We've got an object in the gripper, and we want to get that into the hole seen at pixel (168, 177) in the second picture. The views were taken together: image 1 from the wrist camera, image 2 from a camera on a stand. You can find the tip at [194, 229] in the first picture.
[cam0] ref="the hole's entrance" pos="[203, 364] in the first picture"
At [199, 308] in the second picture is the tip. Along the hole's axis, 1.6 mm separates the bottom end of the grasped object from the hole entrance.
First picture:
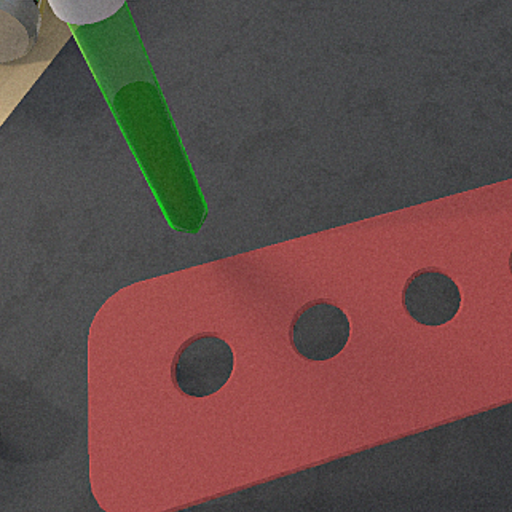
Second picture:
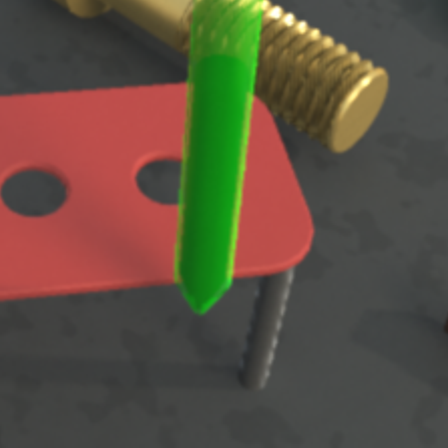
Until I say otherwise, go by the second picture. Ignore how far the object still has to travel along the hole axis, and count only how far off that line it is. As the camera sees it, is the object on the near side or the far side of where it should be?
the near side
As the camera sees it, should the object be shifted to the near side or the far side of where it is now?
the far side
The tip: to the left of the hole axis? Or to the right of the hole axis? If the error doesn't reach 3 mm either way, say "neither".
Right
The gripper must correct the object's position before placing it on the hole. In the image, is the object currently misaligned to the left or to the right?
To the right
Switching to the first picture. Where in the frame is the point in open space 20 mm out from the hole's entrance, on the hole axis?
[174, 328]
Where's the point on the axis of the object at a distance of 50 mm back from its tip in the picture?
[130, 86]
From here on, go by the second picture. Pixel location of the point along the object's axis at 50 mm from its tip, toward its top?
[223, 52]
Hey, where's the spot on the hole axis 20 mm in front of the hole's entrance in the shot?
[181, 88]
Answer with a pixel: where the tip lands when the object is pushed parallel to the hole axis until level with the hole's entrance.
[198, 315]
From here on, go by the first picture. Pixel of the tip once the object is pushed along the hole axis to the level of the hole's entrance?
[196, 232]
